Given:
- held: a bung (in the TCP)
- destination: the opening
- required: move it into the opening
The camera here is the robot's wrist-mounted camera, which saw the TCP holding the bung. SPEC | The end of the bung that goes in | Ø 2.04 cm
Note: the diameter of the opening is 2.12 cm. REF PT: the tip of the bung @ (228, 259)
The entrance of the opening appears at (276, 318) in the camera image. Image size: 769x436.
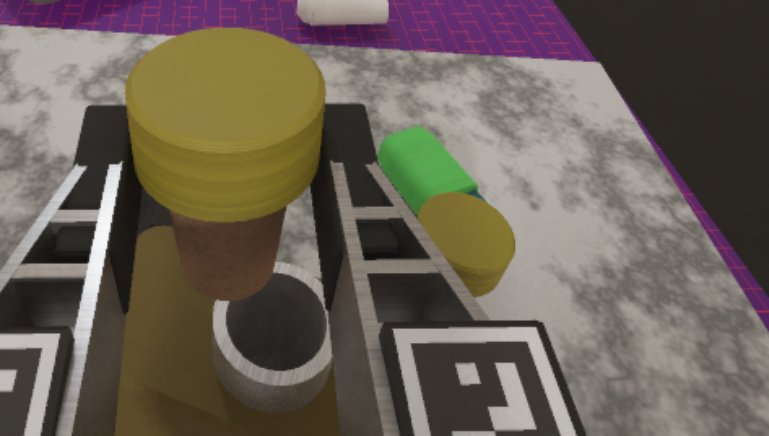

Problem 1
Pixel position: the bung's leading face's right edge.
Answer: (274, 264)

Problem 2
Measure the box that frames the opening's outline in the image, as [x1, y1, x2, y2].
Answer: [225, 272, 326, 370]

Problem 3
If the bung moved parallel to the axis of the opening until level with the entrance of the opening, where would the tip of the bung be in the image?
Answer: (224, 331)

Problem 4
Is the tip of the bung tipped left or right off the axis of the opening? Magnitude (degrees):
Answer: 3° right

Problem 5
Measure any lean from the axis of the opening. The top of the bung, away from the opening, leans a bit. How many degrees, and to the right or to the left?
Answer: 3° to the left

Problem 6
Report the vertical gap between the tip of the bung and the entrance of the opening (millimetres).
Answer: 26

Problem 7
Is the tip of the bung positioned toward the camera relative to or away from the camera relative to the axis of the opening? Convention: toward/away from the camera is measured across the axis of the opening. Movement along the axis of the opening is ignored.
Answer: Toward

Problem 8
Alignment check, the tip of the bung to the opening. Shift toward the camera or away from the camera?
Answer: Away

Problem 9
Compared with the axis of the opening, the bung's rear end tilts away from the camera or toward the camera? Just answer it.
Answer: Away

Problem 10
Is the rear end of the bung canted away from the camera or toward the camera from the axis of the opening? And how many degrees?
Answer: 5° away
